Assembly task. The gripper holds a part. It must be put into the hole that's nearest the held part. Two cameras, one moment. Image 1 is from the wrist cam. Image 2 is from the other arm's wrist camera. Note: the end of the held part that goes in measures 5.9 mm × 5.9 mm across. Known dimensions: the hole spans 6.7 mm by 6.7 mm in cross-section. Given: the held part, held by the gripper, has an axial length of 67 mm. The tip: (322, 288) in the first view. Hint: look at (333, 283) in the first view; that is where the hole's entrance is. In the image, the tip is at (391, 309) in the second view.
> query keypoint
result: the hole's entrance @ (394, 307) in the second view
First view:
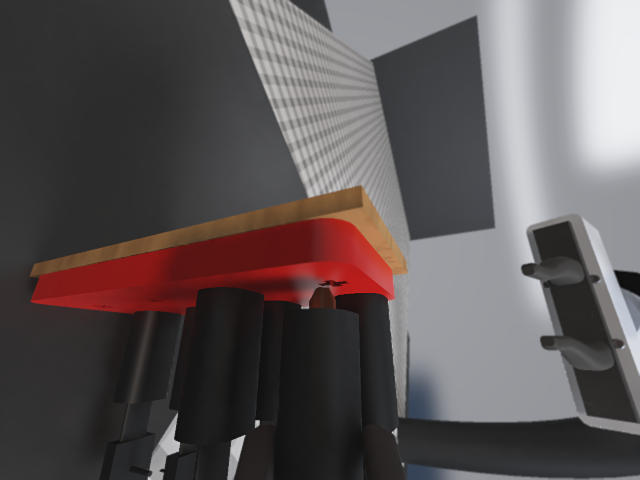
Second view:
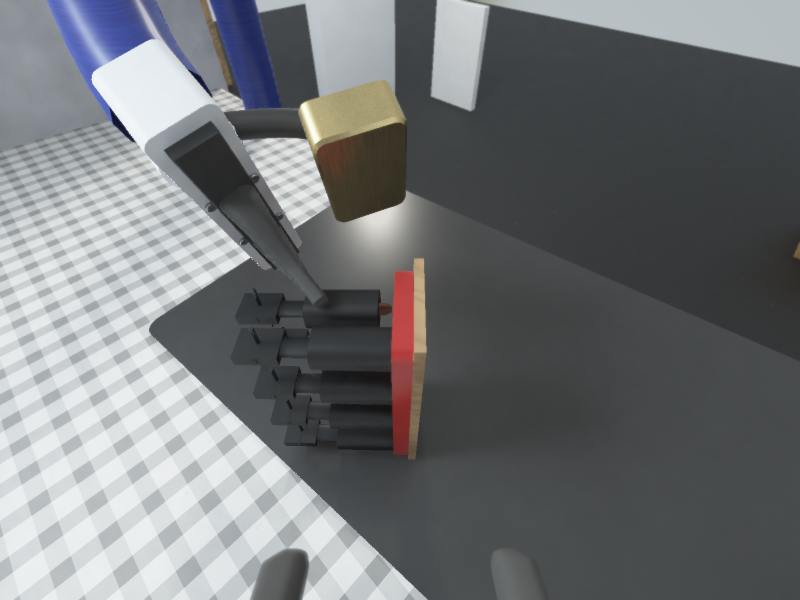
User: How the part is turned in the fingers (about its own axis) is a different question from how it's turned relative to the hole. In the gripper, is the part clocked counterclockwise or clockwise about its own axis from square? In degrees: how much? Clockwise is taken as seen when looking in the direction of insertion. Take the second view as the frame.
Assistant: counterclockwise, 27°
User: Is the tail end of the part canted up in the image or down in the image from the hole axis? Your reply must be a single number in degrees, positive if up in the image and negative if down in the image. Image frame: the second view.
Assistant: -1
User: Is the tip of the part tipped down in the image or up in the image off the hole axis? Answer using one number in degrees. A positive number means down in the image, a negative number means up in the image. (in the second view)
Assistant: -1
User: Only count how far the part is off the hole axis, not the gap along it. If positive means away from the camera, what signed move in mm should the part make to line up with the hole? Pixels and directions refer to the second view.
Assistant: -2.2 mm
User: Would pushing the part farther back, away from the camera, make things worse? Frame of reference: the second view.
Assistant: Yes
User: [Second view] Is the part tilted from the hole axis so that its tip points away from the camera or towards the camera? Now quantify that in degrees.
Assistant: towards, 1°
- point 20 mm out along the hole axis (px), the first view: (334, 382)
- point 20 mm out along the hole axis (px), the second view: (347, 306)
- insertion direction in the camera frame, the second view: [1.00, 0.02, -0.01]
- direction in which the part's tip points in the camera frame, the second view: [1.00, 0.00, -0.03]
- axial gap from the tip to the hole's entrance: 1.0 mm
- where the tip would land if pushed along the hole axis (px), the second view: (394, 309)
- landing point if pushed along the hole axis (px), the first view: (322, 283)
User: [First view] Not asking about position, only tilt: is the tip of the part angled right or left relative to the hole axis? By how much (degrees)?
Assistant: right, 1°
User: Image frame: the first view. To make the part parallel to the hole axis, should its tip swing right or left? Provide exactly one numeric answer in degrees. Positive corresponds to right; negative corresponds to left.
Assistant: -1
